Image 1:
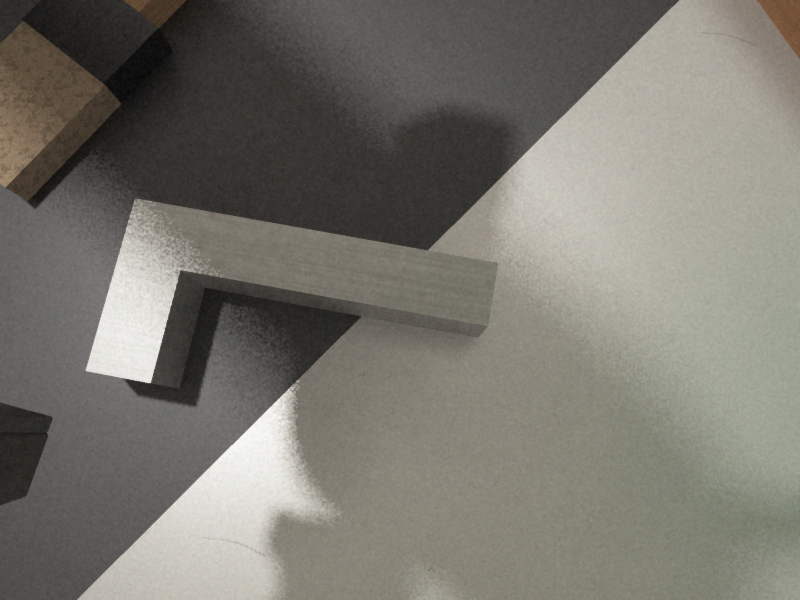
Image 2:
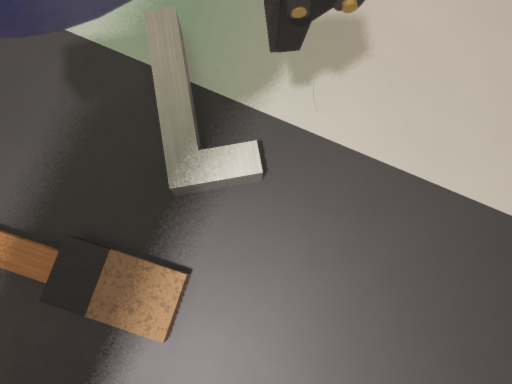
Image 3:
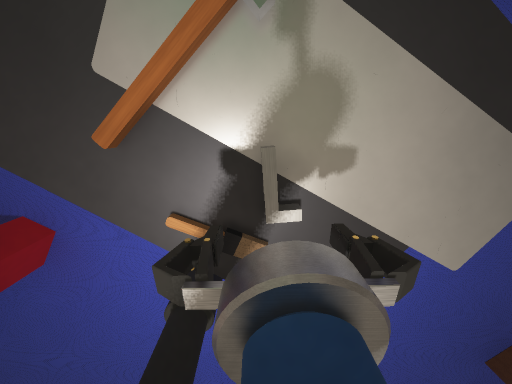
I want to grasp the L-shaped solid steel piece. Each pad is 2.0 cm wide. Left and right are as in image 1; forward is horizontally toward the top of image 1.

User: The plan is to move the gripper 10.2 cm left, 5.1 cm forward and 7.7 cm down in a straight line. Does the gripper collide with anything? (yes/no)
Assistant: no
